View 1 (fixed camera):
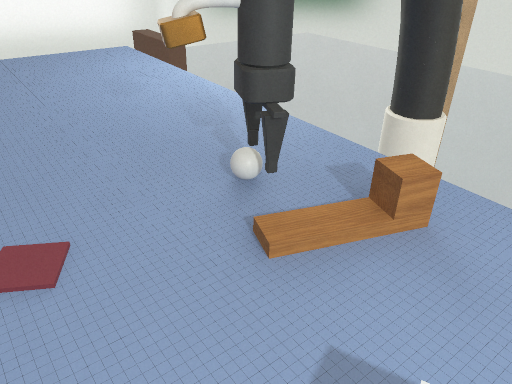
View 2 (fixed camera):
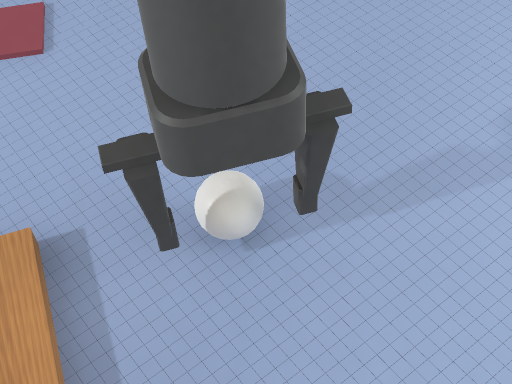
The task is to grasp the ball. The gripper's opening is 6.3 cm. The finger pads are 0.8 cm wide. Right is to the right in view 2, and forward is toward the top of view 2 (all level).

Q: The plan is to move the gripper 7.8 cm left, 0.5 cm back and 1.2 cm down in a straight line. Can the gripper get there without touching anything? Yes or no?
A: No
